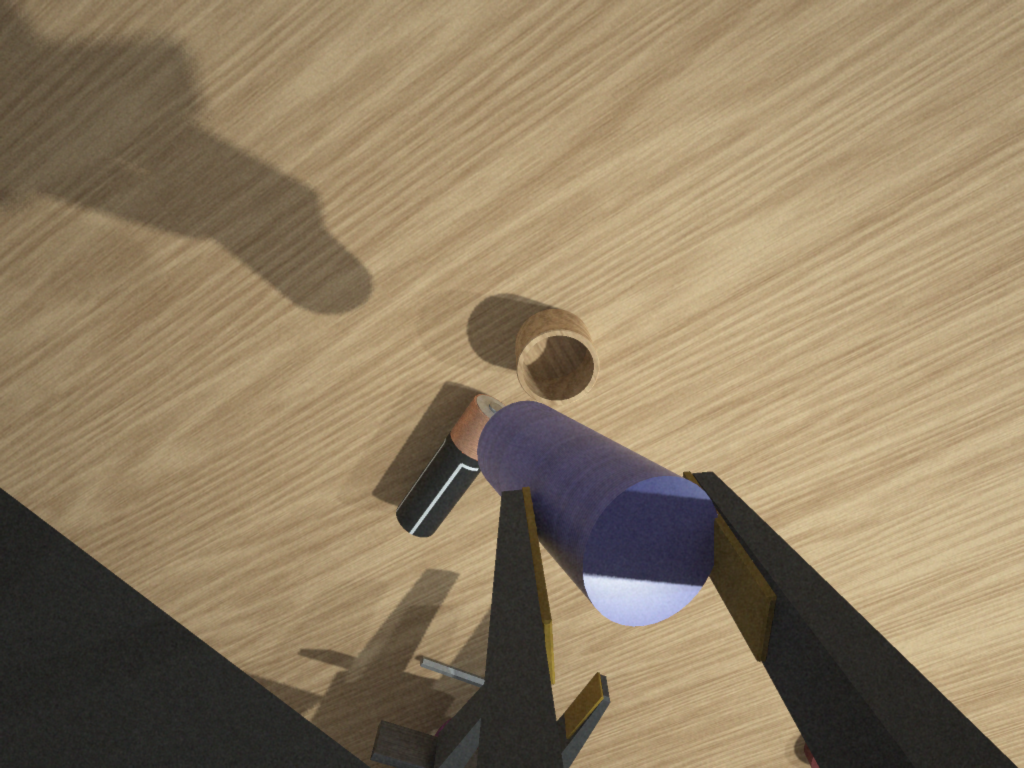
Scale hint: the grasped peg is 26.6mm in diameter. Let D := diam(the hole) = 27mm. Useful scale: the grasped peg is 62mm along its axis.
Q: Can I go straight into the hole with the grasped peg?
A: Not yet. Swing the grasped peg's tail end 21° left and 13° to the far side, pivoting on its tip. Shift the grasped peg 14.0 mm right and 5.4 mm to the far side. Then slide it straight in.

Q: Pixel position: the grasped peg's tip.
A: [523, 448]

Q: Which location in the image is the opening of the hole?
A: [558, 369]

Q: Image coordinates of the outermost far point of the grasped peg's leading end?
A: [533, 491]

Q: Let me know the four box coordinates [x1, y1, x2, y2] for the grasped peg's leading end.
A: [477, 400, 567, 494]

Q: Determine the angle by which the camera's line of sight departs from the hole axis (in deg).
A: 25°

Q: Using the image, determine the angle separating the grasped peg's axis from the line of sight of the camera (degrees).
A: 27°

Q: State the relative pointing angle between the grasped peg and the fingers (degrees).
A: 20°

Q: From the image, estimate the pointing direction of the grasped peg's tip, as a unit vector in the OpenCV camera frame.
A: [-0.34, -0.18, 0.93]

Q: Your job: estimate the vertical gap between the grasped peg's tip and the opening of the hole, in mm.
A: 58.7 mm

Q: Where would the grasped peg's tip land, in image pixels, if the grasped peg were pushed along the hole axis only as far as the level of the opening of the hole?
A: [519, 361]

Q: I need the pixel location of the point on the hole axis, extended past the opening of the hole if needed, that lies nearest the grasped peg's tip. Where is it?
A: [576, 457]
